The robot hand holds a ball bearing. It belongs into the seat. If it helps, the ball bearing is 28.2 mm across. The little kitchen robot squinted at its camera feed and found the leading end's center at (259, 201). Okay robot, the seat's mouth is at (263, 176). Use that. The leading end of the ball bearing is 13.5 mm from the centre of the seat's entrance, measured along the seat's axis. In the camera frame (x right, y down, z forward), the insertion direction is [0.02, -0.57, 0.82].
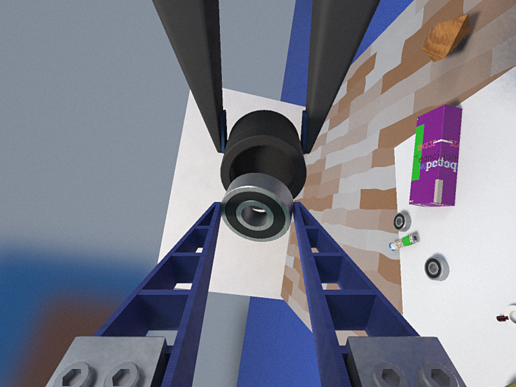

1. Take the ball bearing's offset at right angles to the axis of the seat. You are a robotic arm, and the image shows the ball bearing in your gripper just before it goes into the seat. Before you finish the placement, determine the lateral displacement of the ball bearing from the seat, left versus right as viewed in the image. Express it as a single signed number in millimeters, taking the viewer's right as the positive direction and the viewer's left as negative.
-1.2 mm
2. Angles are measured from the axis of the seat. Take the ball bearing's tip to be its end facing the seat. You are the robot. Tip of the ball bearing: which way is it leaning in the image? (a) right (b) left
a
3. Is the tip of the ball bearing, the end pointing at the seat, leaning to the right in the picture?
Yes
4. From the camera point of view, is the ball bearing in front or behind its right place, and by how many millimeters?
Behind, 4.3 mm
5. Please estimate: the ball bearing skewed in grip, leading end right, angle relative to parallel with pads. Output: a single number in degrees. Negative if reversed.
12
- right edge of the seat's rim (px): (295, 177)
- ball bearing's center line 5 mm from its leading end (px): (257, 209)
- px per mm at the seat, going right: 2.3
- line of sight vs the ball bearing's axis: 40°
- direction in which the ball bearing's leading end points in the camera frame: [0.21, -0.58, 0.78]
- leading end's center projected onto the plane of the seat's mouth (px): (260, 184)
